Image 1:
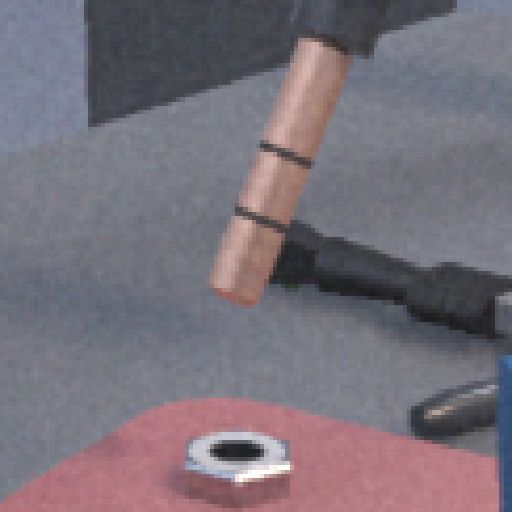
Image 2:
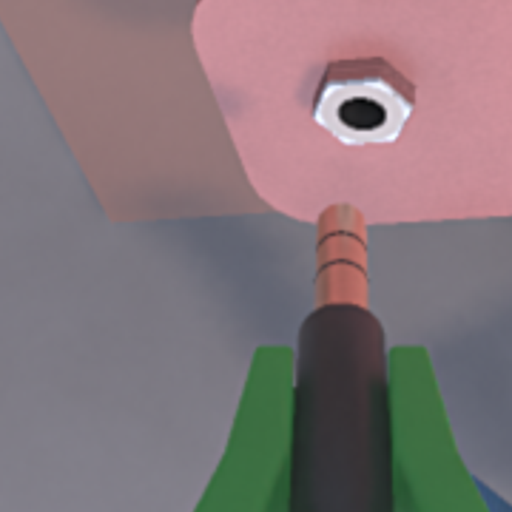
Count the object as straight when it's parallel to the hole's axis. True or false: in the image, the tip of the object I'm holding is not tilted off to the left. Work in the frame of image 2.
False
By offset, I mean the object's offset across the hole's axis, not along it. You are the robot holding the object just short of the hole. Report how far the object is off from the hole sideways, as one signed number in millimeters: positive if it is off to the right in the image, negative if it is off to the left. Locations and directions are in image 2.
-1.1 mm
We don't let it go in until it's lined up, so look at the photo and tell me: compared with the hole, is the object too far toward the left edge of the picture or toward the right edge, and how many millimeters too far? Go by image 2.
Toward the left edge, 1.1 mm
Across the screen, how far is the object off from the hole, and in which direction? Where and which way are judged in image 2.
1.1 mm to the left
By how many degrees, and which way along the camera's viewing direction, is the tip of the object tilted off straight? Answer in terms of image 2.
26° away from the camera
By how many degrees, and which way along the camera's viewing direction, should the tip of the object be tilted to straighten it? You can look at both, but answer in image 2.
26° toward the camera
